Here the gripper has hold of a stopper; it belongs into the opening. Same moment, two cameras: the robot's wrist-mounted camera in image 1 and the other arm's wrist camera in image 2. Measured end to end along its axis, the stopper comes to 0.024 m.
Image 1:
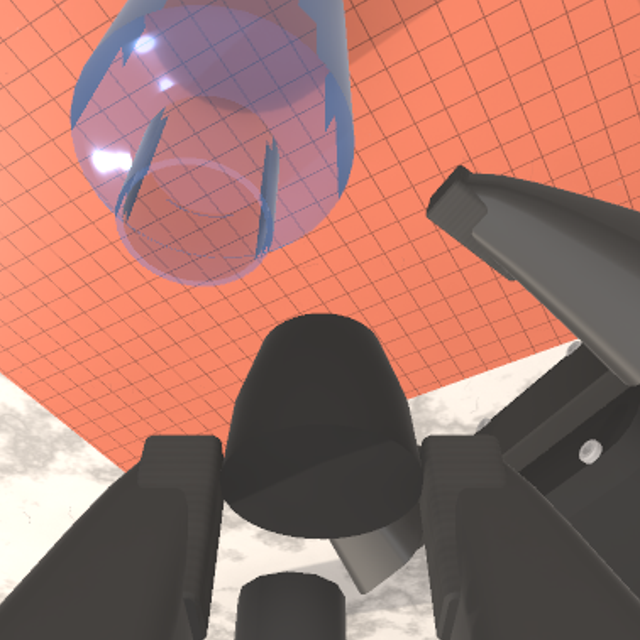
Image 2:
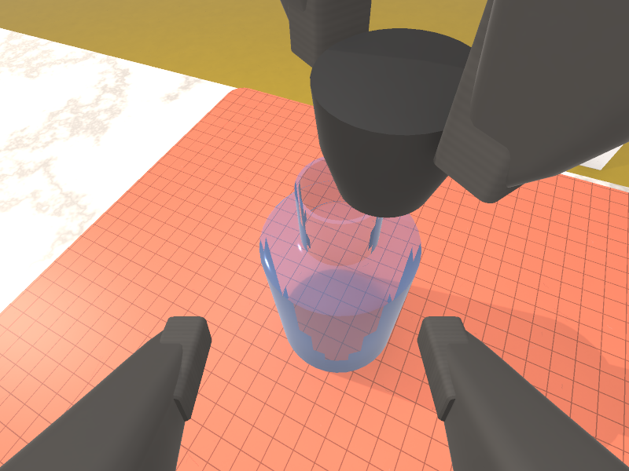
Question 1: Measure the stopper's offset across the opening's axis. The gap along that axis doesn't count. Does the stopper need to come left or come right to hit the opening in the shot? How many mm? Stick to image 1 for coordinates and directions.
Left, 24.6 mm
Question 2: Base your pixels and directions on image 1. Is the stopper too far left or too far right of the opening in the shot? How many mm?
Right, 24.6 mm
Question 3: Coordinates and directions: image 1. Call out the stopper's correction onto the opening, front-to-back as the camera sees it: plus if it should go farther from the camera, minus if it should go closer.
-3.1 mm
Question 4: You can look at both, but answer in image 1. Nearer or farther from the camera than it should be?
farther
